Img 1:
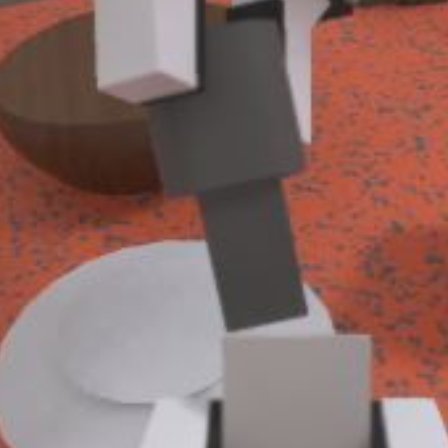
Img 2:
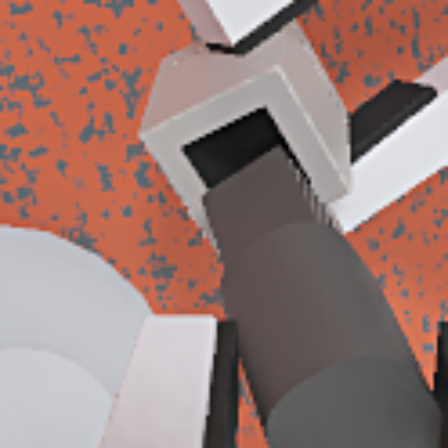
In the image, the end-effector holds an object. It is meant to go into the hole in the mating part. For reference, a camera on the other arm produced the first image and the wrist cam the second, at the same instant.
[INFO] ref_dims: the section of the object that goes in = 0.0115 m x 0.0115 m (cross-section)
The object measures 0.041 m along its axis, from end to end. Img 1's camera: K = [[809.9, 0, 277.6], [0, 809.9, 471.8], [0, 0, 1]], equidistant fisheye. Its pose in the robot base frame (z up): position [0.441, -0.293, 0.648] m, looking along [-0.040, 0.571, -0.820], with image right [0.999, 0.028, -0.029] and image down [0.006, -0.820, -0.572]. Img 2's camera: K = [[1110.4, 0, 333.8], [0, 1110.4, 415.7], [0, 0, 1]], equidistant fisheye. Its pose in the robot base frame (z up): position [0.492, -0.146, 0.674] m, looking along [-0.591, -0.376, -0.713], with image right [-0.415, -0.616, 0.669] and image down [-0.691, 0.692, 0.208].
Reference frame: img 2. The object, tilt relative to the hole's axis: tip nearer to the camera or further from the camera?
Nearer
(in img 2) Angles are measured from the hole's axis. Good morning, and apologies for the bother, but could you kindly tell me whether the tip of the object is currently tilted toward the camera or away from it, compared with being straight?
Toward
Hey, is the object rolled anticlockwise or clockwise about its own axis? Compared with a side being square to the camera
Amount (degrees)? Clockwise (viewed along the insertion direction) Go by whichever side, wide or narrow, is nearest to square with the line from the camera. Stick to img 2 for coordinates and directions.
Anticlockwise, 13 deg
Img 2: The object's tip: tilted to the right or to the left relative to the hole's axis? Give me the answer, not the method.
Left
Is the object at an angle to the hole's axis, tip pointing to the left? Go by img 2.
Yes
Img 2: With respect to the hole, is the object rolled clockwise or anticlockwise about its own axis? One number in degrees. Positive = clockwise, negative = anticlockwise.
-3
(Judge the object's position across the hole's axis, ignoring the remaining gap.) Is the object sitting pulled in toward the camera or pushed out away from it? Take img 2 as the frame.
Pushed out away from the camera, 3.4 mm.
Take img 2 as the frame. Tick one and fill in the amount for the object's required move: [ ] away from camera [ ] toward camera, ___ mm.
Toward camera, 3.4 mm
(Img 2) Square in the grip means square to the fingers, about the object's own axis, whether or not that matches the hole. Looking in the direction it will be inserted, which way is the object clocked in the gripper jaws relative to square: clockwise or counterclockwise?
Counterclockwise
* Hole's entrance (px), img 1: (295, 334)
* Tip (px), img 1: (265, 318)
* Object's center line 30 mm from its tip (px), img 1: (221, 112)
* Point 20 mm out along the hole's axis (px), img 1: (295, 196)
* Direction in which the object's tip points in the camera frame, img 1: [0.20, 0.92, 0.33]
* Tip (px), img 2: (263, 199)
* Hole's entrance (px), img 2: (246, 164)
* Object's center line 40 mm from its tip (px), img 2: (357, 427)
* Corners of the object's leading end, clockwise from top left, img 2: (202, 194), (278, 145), (321, 203), (248, 250)
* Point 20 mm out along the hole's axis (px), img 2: (237, 249)
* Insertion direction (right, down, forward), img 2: [-0.02, -0.64, 0.77]
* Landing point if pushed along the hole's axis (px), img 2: (263, 190)
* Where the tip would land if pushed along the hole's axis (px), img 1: (265, 334)
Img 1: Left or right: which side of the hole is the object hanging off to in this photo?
left
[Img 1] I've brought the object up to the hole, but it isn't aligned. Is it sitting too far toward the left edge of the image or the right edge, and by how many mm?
The left edge, 4.2 mm
